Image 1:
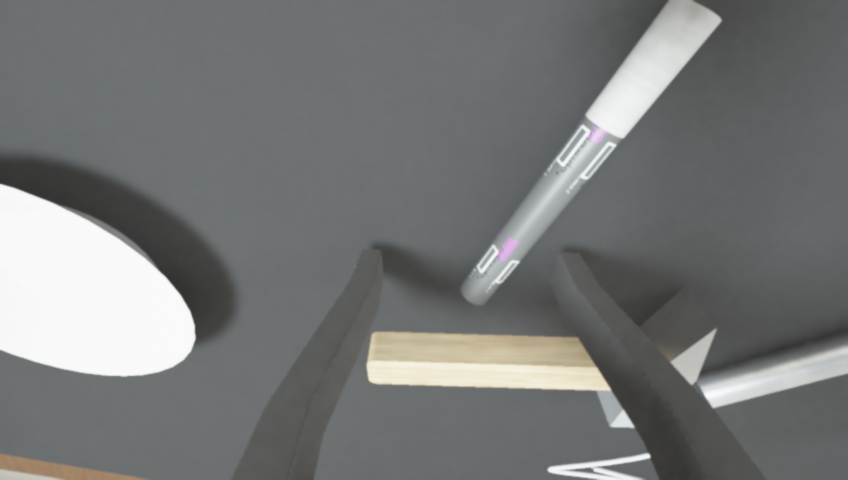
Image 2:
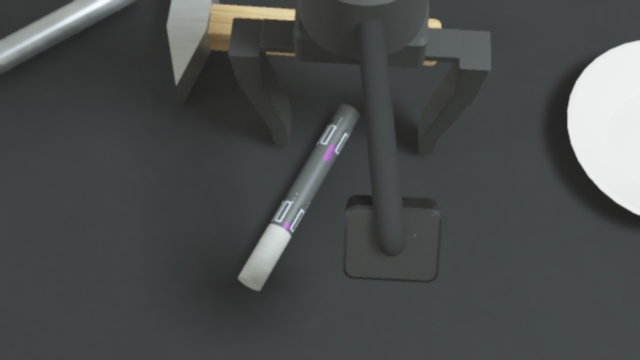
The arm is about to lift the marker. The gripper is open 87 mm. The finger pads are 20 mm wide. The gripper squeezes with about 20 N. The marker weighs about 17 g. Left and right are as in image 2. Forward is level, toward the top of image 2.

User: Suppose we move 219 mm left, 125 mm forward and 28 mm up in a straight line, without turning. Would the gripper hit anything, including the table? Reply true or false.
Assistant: true
